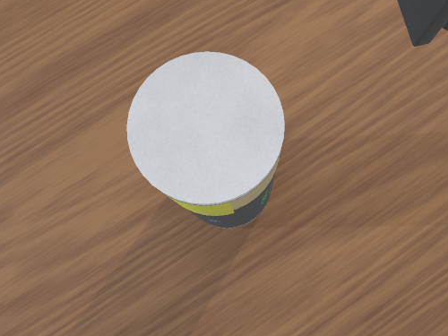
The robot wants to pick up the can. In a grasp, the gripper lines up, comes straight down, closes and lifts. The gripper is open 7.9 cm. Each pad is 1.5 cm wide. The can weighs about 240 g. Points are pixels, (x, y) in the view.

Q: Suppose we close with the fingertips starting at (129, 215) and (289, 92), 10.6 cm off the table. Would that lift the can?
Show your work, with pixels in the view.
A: Way in: clear.
The fingers overlap it by 2.8 cm from their tips.
Width at the pads: 5.2 cm
Once gripped, the pads press on it head-on.
Weight: about 240 g
Center of mass: (220, 163), 0.2 cm horizontally from the middle of where it's gripped
The pads can hold that.
Answer: Yes.
